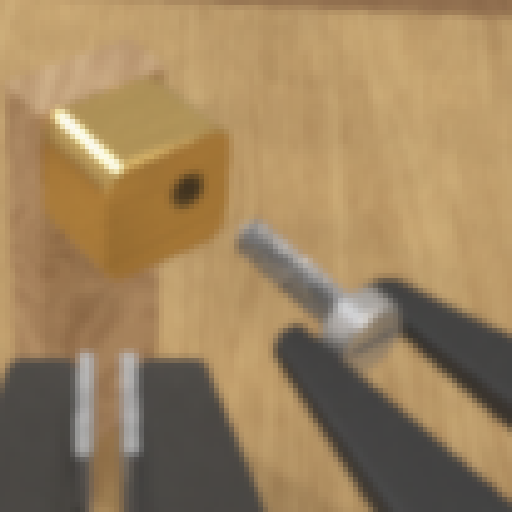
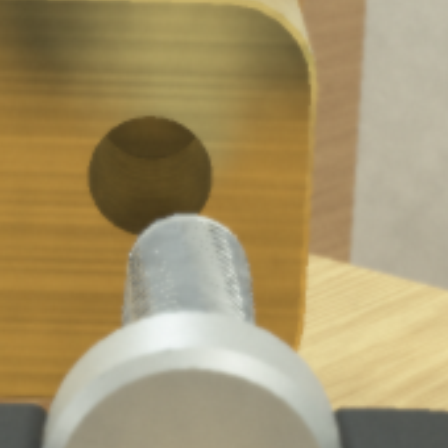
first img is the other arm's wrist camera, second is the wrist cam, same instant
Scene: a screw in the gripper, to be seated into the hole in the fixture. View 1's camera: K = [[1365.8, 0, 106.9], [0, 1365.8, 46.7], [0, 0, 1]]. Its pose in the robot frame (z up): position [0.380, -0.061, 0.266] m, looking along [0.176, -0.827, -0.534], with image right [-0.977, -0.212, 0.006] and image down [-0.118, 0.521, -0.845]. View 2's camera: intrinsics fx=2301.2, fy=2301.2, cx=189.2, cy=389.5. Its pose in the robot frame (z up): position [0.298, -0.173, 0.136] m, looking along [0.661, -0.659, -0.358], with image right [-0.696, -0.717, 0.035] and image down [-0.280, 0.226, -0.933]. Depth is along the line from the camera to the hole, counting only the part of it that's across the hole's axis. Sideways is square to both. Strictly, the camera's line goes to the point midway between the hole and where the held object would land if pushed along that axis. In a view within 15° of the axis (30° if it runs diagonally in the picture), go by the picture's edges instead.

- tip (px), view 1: (249, 235)
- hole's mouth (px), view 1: (187, 190)
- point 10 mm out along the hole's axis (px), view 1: (218, 216)
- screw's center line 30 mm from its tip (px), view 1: (352, 324)
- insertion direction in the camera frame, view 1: [-0.56, -0.44, 0.70]
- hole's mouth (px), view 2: (150, 177)
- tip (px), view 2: (187, 271)
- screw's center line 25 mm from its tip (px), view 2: (190, 418)
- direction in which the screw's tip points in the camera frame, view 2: [-0.01, -0.36, 0.93]
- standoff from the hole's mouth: 16.8 mm
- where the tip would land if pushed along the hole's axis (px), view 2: (185, 197)
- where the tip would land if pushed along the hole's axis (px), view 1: (197, 191)
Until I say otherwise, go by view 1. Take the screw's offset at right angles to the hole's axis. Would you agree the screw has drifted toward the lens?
No
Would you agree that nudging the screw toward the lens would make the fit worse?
No
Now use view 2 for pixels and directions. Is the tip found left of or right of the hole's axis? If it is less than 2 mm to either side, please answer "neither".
right
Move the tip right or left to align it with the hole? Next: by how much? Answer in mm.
left, 2.4 mm
